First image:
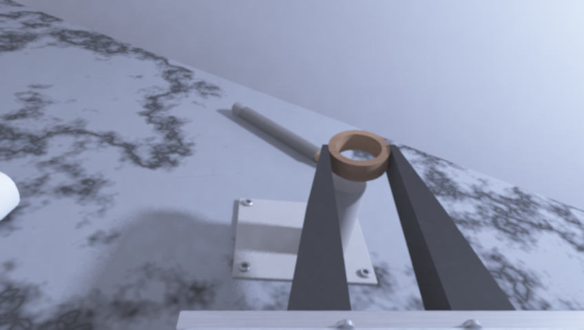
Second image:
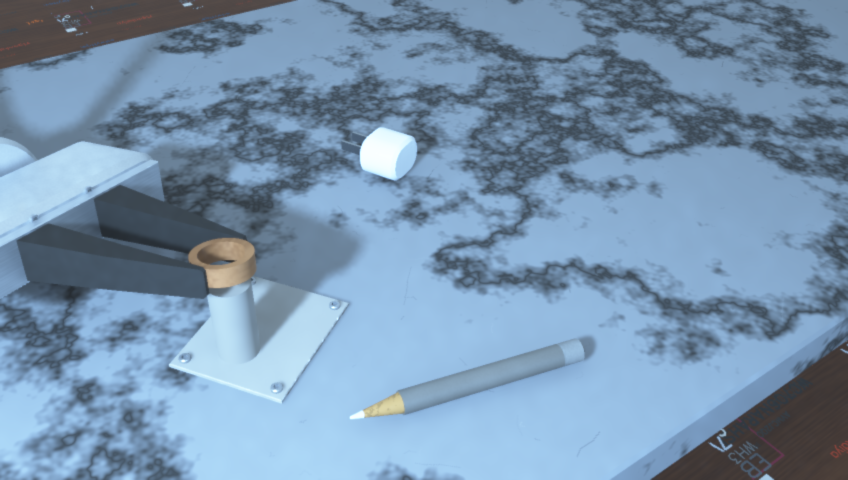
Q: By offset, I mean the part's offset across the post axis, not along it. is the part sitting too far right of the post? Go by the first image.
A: yes

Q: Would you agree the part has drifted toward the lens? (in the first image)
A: No

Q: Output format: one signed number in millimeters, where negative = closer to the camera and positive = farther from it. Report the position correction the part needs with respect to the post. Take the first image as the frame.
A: -2

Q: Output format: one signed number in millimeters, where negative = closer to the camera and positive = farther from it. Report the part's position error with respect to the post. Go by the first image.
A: 2

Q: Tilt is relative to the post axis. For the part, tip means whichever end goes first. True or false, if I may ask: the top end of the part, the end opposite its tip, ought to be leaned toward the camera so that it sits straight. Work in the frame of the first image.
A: False

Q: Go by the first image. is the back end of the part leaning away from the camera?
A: no

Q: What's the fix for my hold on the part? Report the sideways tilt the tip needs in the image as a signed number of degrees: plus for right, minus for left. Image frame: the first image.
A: -6°
